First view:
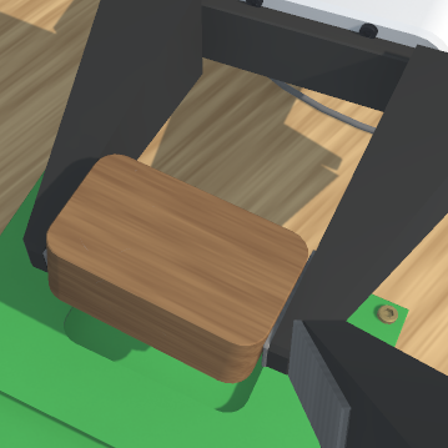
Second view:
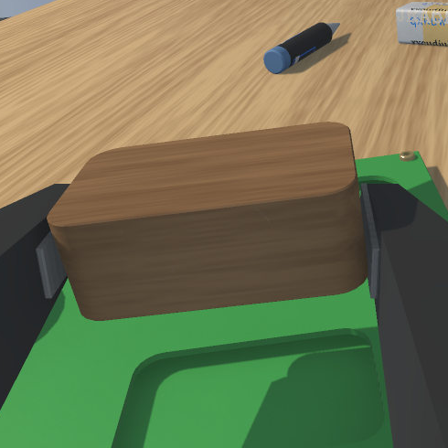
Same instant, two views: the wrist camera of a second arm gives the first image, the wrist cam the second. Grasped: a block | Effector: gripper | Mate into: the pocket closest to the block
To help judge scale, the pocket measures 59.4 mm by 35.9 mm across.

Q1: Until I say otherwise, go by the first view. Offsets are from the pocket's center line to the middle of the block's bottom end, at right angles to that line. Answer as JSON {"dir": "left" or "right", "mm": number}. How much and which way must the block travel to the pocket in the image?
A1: {"dir": "right", "mm": 2.7}

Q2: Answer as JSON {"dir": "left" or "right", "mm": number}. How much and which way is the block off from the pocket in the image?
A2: {"dir": "left", "mm": 2.7}

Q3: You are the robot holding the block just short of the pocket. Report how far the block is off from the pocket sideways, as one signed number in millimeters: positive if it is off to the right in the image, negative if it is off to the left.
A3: -2.7 mm

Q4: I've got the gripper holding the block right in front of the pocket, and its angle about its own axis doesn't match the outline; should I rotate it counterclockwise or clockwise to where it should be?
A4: Rotate it 2° counterclockwise.

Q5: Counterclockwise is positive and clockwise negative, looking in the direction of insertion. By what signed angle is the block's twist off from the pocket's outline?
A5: -2°

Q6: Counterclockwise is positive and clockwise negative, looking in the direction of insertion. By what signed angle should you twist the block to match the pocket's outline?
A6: +2°

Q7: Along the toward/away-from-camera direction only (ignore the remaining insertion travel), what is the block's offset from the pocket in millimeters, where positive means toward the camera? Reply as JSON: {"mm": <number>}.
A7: {"mm": 5.8}

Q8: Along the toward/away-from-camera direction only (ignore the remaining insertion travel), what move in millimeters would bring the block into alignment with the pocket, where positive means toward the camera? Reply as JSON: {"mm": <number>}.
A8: {"mm": -5.8}

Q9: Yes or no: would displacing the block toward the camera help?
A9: No
